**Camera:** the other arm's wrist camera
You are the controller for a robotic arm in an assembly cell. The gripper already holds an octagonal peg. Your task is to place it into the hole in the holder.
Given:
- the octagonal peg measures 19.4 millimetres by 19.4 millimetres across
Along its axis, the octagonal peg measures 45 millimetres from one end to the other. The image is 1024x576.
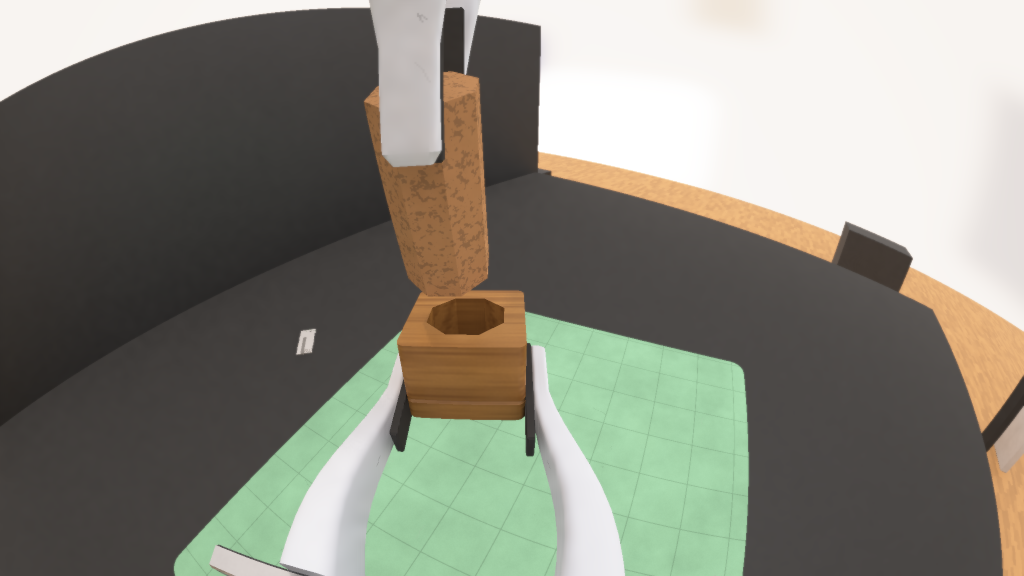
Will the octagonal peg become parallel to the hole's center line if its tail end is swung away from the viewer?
Yes
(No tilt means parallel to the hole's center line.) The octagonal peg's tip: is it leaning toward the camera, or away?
away
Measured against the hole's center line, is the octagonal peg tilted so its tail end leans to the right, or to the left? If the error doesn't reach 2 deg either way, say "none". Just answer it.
Left
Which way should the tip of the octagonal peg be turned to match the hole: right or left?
Left
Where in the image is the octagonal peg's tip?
(449, 266)
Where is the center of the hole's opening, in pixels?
(466, 314)
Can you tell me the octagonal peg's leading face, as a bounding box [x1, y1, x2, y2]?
[409, 240, 488, 296]
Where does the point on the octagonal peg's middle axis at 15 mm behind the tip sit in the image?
(441, 218)
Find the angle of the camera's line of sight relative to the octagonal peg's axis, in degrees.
45.4
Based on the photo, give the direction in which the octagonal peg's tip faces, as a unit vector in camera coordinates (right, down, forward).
[0.00, 0.66, 0.75]
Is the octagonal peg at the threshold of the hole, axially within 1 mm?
No
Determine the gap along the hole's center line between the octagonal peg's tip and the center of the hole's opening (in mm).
13.7
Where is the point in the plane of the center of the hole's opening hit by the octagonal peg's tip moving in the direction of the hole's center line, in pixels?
(452, 315)
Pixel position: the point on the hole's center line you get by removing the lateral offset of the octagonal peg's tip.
(463, 265)
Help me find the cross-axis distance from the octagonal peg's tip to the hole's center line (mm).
3.6
